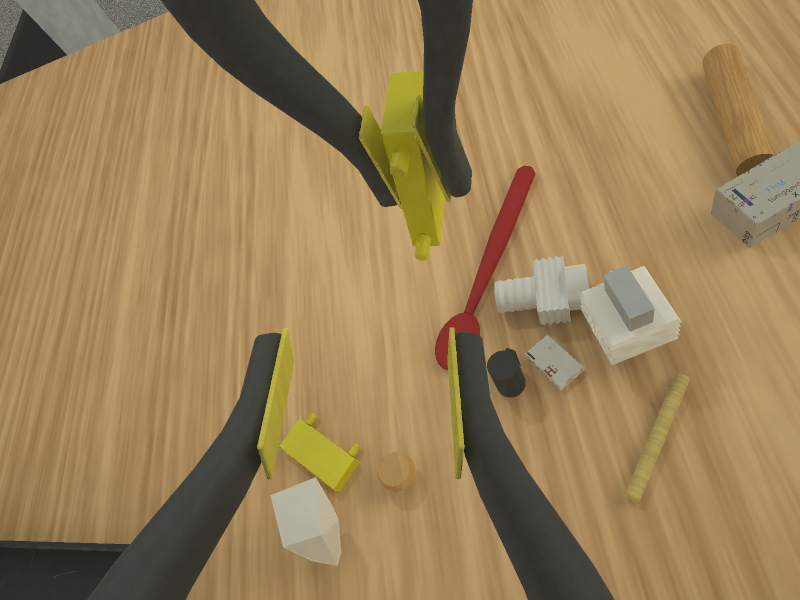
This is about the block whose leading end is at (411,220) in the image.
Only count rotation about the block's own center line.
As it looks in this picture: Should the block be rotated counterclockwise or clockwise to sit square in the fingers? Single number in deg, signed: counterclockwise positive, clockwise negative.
10

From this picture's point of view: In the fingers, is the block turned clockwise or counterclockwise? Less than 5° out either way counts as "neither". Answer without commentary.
Clockwise

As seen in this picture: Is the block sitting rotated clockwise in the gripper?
Yes

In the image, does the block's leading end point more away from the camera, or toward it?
Toward
